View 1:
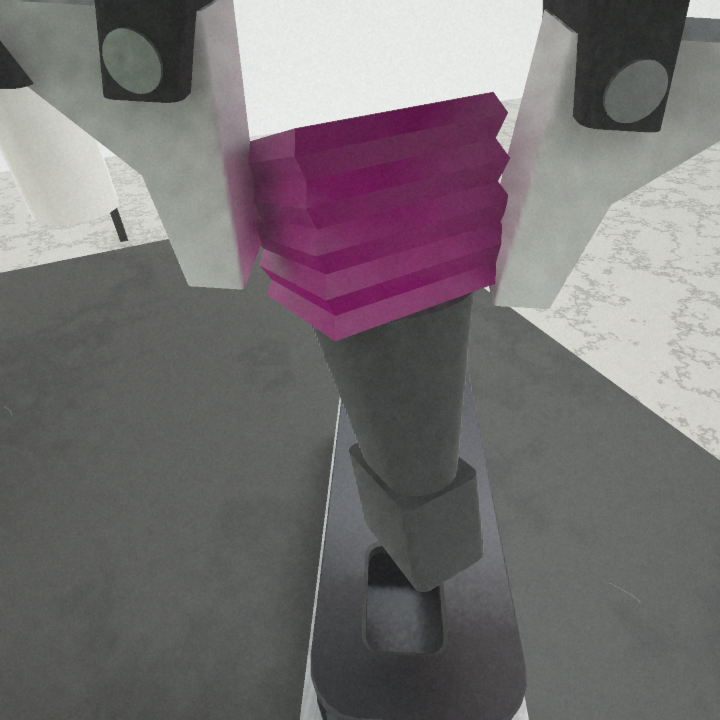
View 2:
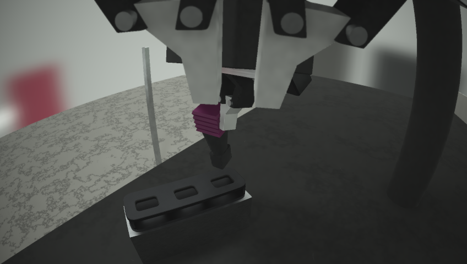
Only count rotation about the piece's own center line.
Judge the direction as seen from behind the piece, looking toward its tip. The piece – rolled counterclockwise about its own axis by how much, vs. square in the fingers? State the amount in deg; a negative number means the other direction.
29
